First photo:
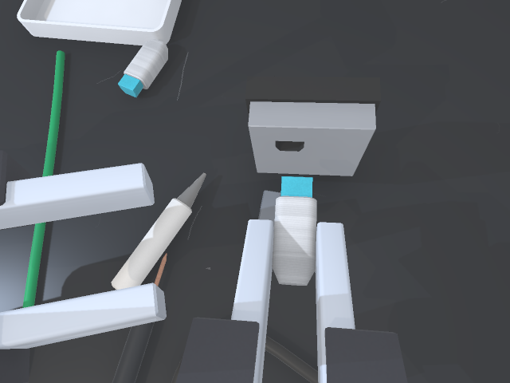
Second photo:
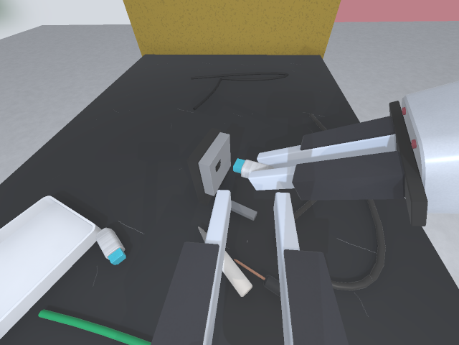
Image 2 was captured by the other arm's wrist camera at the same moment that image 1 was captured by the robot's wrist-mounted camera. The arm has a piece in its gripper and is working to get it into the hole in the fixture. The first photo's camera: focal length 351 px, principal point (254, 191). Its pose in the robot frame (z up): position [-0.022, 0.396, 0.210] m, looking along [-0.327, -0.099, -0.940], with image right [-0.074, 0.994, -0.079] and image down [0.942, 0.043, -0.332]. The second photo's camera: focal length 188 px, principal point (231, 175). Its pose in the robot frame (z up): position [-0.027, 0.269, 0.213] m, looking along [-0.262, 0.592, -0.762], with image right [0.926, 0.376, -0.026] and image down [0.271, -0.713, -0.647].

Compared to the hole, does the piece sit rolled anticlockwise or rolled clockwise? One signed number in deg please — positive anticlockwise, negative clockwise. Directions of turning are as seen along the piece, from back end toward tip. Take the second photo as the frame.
1
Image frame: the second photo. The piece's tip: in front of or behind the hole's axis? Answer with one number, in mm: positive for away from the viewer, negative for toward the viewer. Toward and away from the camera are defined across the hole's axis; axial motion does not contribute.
-0.5
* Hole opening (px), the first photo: (289, 146)
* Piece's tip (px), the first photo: (297, 180)
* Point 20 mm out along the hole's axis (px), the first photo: (287, 186)
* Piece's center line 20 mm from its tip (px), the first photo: (295, 224)
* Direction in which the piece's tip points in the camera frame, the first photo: [0.08, -0.94, 0.33]
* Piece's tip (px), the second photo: (235, 165)
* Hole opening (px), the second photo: (218, 166)
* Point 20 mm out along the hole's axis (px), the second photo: (235, 170)
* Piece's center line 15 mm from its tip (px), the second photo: (248, 169)
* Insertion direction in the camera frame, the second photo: [-0.93, -0.27, 0.26]
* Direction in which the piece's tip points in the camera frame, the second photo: [-0.93, -0.27, 0.26]
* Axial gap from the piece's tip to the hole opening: 18.7 mm
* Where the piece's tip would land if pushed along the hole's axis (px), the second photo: (219, 161)
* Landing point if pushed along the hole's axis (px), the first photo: (298, 142)
